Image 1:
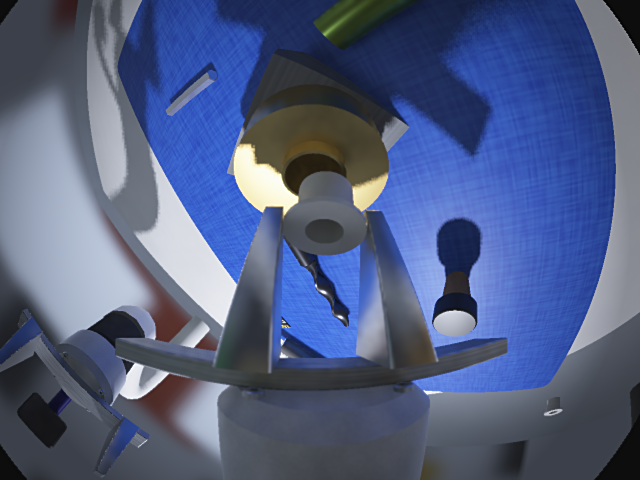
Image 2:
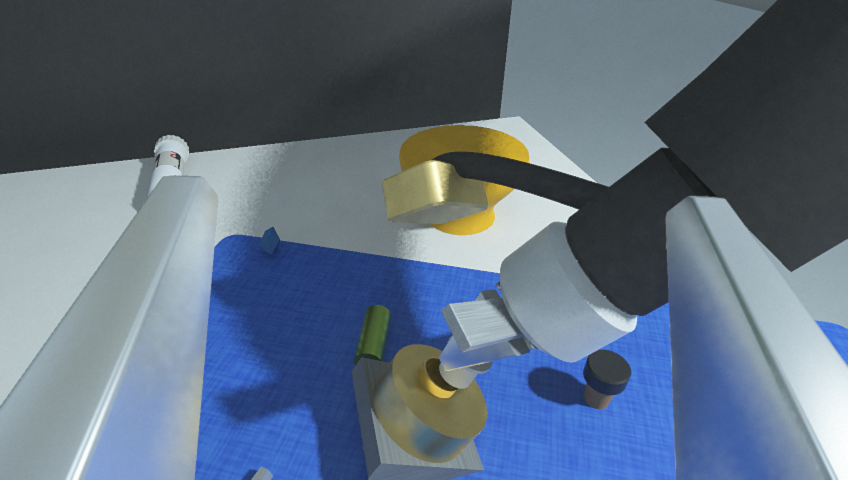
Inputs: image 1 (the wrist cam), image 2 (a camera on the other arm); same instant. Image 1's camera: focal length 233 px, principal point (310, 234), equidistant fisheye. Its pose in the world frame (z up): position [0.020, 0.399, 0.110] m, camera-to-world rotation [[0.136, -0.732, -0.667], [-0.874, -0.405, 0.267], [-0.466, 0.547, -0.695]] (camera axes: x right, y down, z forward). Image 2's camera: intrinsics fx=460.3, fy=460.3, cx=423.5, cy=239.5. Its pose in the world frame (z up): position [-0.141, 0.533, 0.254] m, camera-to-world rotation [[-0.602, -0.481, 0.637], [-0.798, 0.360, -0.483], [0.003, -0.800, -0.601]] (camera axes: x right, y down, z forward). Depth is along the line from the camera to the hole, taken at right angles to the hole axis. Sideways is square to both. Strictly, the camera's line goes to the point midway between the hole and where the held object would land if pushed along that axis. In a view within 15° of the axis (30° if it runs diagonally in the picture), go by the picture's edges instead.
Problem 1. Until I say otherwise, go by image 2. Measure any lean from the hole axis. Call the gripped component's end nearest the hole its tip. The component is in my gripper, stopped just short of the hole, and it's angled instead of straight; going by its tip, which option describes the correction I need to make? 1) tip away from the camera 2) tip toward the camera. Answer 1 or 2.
2
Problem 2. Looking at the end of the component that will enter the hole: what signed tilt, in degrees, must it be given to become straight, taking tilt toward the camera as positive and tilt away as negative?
3°
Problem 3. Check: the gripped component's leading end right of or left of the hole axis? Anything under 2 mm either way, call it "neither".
Right
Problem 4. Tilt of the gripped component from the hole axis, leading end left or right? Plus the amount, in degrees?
Right, 4°
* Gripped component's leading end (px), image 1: (326, 192)
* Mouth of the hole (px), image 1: (313, 177)
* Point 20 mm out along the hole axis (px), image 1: (314, 220)
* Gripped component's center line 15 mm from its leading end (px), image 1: (324, 224)
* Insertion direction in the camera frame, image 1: [0.00, -0.81, 0.59]
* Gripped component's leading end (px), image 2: (454, 373)
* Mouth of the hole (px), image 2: (441, 373)
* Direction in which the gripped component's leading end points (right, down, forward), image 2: [-0.44, 0.78, 0.44]
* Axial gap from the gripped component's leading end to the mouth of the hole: 3.4 mm
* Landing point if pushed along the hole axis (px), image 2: (451, 377)
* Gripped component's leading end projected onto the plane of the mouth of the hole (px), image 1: (325, 186)
